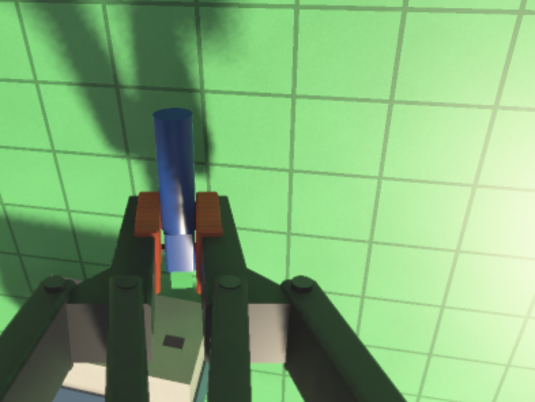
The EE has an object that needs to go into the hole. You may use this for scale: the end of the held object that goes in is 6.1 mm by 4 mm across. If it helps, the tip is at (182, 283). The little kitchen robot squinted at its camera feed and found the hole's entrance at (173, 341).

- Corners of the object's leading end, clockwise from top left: (171, 278), (192, 277), (192, 287), (171, 288)

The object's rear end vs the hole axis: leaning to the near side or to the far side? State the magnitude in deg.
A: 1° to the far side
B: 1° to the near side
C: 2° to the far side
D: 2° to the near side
C

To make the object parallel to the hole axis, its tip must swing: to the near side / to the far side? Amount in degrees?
2° to the far side
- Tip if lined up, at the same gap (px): (173, 281)
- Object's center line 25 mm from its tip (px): (178, 218)
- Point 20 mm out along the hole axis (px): (173, 301)
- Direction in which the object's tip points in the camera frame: [0.04, 0.77, 0.63]

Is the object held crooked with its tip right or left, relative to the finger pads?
Right

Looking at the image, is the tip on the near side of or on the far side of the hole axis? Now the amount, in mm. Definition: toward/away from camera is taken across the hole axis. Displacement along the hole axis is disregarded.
1 mm to the near side

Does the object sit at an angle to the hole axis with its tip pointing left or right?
Right

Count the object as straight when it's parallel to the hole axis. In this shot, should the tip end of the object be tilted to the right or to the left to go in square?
It should be tilted to the left.
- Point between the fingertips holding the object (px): (178, 221)
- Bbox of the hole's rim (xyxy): [162, 334, 185, 349]

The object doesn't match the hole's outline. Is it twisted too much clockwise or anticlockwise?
anticlockwise
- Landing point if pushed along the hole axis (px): (181, 343)
